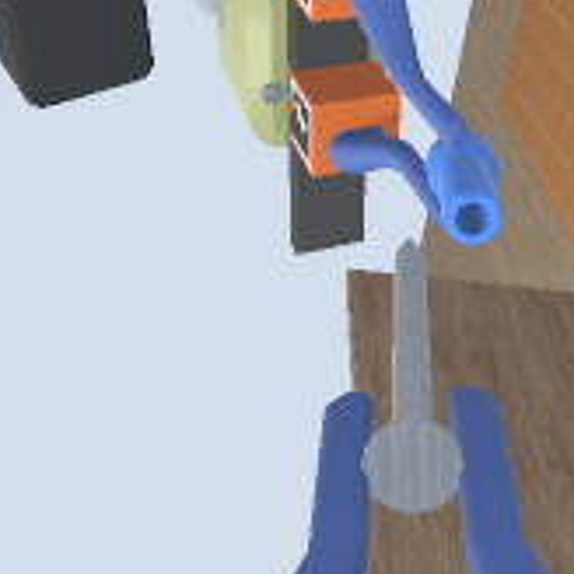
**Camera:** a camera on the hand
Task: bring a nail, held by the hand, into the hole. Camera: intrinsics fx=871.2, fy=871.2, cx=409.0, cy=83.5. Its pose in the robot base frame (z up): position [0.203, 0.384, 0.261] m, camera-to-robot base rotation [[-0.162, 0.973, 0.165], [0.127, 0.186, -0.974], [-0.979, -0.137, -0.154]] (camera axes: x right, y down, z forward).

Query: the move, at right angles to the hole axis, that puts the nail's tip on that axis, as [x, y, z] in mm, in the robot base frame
[0.3, 0.8, -9.1]

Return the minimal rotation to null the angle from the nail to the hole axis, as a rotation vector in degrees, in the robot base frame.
[-1, 0, 0]

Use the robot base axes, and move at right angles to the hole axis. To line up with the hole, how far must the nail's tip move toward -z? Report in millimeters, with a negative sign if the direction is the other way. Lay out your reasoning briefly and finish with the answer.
Move to the right ≈ 8.6 mm, along [-0.30, 0.11, -0.95]
Move further from the camera ≈ 3.1 mm, along [0.95, -0.06, -0.31]
z: 8.6 × -0.95 + 3.1 × -0.31 = -9.1 mm
Final answer: +9.1

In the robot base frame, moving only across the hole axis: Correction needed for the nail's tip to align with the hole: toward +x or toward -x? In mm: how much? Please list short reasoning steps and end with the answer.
Move to the right ≈ 8.6 mm, along [-0.30, 0.11, -0.95]
Move further from the camera ≈ 3.1 mm, along [0.95, -0.06, -0.31]
x: 8.6 × -0.3 + 3.1 × 0.95 = 0.4 mm
Final answer: 0.4 mm +x

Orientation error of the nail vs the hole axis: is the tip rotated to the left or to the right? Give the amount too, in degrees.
1° right

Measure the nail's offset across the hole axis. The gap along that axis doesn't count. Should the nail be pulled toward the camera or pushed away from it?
pushed

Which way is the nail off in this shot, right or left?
It's off to the left.

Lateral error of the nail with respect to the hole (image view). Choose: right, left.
Left

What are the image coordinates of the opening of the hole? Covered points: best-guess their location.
[472, 219]

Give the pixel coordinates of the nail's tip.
[409, 239]

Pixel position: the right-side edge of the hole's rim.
[490, 216]

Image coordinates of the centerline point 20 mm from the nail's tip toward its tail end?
[410, 321]

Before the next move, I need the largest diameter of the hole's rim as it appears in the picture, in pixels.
35

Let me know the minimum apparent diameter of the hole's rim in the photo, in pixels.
33

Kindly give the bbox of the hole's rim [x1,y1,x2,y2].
[455, 202, 490, 235]

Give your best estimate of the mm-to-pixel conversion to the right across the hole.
7.2

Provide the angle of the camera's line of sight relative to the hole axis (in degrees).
25

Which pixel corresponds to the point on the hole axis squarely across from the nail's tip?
[480, 251]

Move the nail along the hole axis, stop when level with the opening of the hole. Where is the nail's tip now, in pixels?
[407, 207]

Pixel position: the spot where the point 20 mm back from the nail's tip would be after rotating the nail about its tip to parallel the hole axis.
[413, 322]
